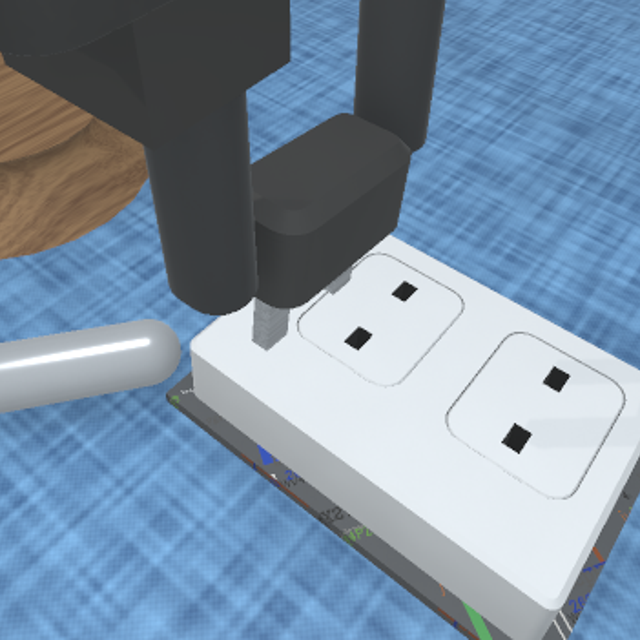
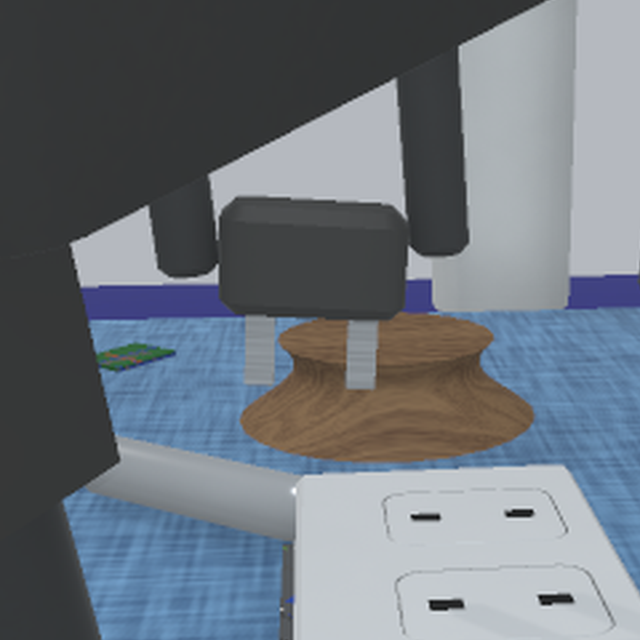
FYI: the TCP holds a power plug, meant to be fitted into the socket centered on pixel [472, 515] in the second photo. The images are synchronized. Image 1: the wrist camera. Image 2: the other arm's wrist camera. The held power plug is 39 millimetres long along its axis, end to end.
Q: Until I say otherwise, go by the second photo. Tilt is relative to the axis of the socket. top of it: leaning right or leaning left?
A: right
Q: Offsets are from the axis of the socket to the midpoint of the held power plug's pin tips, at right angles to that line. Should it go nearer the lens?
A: No
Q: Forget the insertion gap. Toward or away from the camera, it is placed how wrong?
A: Too much toward the camera
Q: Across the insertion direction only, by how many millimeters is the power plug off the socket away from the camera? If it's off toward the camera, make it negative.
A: -2.5 mm
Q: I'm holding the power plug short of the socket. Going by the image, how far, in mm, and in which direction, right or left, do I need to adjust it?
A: 36.3 mm, right
